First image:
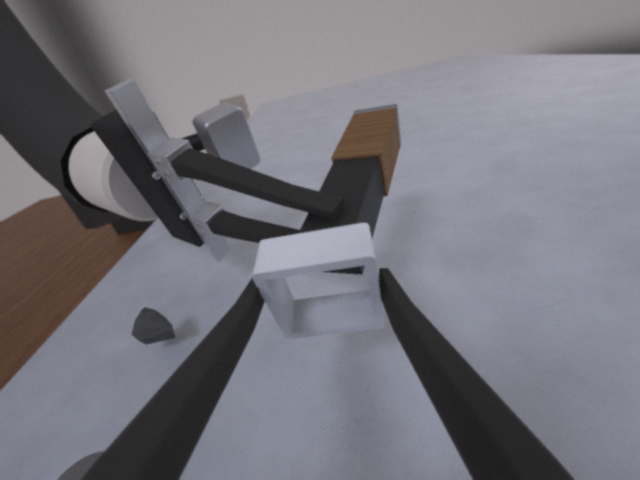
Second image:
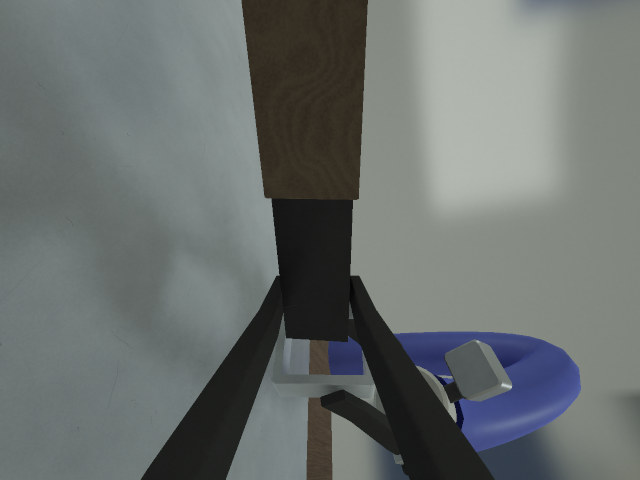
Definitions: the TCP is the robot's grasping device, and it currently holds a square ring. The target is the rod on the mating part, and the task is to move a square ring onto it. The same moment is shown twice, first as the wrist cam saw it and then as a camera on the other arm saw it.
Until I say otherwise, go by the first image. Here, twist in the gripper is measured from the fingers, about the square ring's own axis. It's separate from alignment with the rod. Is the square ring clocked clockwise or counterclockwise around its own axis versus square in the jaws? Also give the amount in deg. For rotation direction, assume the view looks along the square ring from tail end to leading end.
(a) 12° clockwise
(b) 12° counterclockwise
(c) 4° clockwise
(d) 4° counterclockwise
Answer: b
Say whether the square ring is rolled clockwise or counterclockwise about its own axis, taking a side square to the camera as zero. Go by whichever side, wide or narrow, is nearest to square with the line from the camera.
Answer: Counterclockwise
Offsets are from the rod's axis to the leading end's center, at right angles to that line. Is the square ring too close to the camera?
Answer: Yes.
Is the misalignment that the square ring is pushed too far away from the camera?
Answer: No
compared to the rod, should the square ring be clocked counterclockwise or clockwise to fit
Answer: counterclockwise
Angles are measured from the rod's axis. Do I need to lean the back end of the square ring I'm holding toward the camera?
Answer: No.
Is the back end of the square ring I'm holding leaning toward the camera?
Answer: Yes.
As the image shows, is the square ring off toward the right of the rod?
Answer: No
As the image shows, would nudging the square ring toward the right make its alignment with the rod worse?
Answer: No
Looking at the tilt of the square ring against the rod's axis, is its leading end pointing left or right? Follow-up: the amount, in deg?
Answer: Left, 16°
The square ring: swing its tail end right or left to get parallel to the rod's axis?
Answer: Left
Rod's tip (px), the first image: [330, 255]
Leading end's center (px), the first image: [323, 269]
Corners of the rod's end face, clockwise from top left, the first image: [297, 234], [351, 235], [362, 274], [313, 271]
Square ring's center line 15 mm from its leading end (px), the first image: [323, 296]
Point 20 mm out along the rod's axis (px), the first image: [317, 290]
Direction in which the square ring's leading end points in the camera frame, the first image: [0.00, -0.68, 0.74]
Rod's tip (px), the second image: [319, 318]
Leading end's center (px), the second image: [324, 334]
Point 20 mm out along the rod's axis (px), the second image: [320, 349]
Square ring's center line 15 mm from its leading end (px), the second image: [325, 348]
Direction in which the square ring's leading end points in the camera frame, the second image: [-0.07, -0.66, -0.75]
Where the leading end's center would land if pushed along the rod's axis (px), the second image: [323, 318]
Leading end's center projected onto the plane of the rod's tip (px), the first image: [329, 252]
